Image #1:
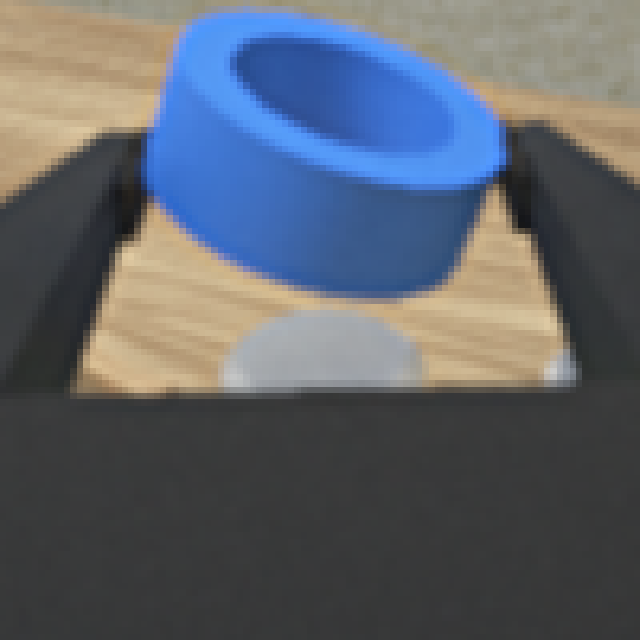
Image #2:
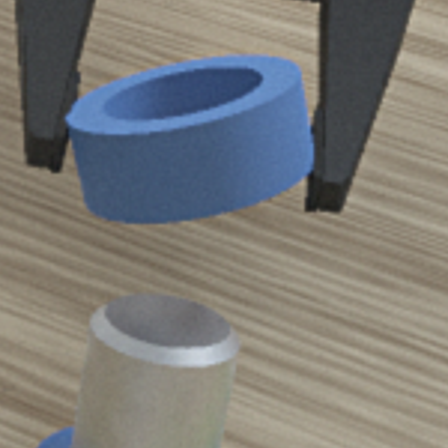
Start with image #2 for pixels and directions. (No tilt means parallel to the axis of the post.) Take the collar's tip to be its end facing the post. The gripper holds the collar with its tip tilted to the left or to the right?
The tip is tilted to the right.
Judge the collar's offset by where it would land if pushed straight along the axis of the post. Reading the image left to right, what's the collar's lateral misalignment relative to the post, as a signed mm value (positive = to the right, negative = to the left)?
+1 mm
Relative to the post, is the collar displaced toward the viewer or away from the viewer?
Away from the viewer
